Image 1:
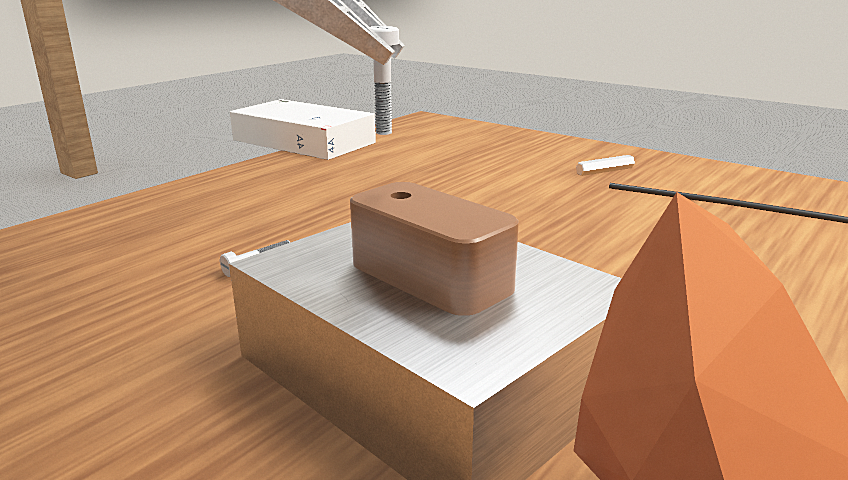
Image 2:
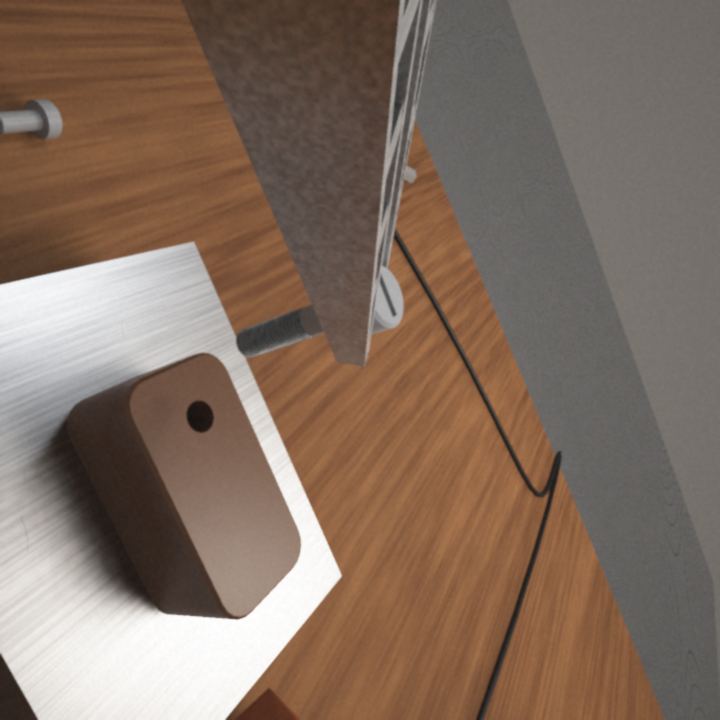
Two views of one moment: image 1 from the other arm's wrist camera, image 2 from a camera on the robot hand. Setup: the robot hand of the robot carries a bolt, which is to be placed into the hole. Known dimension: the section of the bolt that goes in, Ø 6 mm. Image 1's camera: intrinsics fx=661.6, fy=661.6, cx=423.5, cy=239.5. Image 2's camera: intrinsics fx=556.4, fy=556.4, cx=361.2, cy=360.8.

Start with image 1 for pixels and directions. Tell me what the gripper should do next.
Shift the bolt 5.4 mm right and 10.7 mm closer to the camera. Then slide it straight in.
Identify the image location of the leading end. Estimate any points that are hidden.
(383, 133)
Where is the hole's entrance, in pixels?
(400, 195)
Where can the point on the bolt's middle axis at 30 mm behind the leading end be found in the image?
(381, 44)
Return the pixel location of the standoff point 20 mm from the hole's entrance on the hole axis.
(399, 139)
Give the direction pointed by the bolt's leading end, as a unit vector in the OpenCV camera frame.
[0.00, 0.92, 0.40]
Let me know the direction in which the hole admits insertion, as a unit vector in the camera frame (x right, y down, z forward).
[0.01, 0.92, 0.40]
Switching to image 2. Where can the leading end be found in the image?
(246, 343)
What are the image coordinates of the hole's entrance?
(200, 416)
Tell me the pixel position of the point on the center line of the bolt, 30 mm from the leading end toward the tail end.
(362, 303)
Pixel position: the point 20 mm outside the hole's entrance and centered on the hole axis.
(261, 400)
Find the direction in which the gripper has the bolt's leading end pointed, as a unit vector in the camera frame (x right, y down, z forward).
[-0.79, 0.22, 0.58]
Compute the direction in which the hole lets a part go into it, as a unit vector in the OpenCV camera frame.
[-0.78, 0.22, 0.58]
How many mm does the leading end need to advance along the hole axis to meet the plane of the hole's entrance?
19.5 mm
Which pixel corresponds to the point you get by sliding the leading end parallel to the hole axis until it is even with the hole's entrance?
(188, 364)
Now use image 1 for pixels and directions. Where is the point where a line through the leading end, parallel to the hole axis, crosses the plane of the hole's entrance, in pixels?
(385, 185)
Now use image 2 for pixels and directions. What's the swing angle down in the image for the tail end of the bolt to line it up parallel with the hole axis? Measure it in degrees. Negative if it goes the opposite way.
-0.3
